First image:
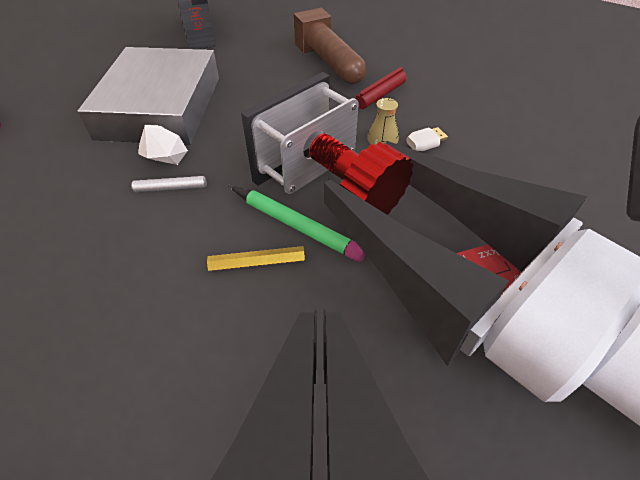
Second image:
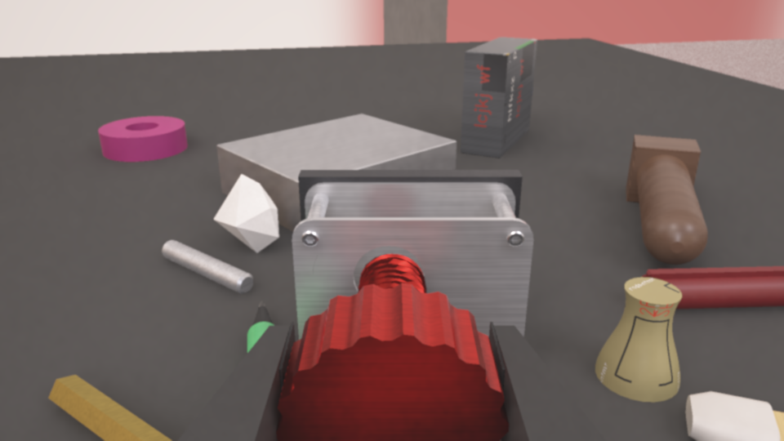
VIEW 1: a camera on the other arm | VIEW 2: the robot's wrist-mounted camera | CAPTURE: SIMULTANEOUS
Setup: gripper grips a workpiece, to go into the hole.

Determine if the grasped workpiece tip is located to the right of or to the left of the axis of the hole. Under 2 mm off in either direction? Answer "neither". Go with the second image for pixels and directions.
neither

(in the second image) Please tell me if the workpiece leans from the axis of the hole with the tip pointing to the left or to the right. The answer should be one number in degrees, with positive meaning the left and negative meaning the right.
0.0
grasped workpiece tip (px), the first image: (319, 145)
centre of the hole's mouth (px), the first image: (314, 144)
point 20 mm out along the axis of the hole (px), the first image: (335, 158)
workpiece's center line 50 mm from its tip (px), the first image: (373, 182)
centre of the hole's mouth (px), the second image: (388, 277)
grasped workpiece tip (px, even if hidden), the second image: (392, 281)
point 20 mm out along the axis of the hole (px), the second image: (388, 313)
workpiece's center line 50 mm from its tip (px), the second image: (392, 393)
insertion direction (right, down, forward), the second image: [0.00, -0.40, 0.92]
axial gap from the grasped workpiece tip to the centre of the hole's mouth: 3 mm
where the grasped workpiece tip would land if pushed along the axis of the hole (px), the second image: (392, 276)
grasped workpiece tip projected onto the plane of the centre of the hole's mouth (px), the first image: (315, 143)
